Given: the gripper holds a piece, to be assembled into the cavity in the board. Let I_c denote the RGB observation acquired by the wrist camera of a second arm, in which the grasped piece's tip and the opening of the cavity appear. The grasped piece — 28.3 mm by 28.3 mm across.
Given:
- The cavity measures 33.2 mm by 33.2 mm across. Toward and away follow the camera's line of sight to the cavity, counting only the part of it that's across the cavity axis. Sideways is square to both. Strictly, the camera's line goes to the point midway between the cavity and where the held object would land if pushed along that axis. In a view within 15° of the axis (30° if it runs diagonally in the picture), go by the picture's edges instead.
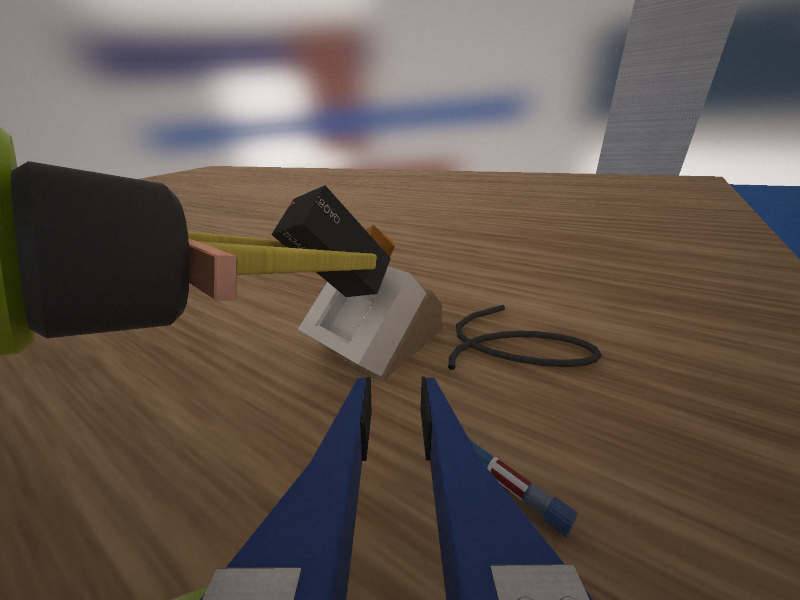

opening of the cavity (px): (344, 311)
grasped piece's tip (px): (368, 278)
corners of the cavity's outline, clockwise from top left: (341, 285), (373, 298), (348, 341), (317, 324)
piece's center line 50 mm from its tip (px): (315, 226)
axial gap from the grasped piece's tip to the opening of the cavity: 10.4 mm
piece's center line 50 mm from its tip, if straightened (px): (320, 232)
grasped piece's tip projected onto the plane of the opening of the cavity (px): (376, 285)
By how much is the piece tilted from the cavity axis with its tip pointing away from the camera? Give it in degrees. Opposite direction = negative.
-11
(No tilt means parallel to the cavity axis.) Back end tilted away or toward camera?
away
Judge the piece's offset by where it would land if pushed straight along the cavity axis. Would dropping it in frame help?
Yes
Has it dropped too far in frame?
No
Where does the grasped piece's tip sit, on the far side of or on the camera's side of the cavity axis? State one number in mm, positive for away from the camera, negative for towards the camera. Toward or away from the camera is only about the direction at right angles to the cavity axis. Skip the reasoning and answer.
-7.0
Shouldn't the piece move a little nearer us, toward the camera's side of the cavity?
No
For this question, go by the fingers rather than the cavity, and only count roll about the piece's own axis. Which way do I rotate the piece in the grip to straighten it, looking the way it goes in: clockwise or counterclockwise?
clockwise
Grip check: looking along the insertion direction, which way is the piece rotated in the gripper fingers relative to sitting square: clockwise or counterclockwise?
Counterclockwise
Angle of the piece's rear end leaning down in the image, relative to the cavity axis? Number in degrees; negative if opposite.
-1
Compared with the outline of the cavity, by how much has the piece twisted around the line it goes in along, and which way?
Anticlockwise, 18°.
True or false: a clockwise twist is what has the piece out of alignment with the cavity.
False
